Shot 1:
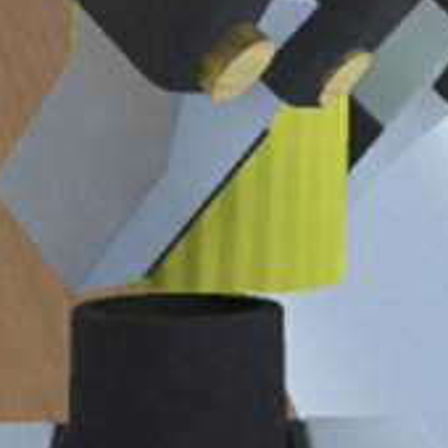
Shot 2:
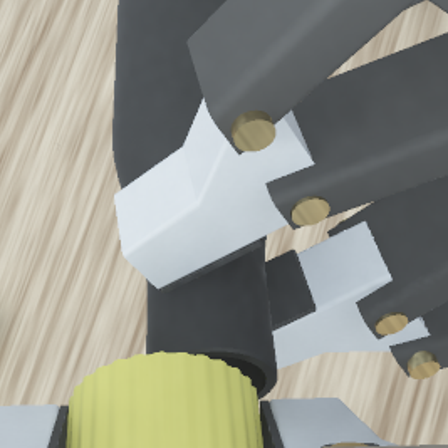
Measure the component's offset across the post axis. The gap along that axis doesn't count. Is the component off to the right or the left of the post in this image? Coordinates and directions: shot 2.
The left

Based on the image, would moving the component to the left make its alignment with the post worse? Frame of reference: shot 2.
Yes

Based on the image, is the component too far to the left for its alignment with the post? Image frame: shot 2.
Yes

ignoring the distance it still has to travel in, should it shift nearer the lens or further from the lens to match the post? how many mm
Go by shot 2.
nearer the lens, 1.0 mm

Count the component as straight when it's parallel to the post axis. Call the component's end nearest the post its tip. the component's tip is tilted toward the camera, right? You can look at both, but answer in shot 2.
no

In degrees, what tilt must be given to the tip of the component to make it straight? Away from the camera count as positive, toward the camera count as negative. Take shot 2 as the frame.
-4°
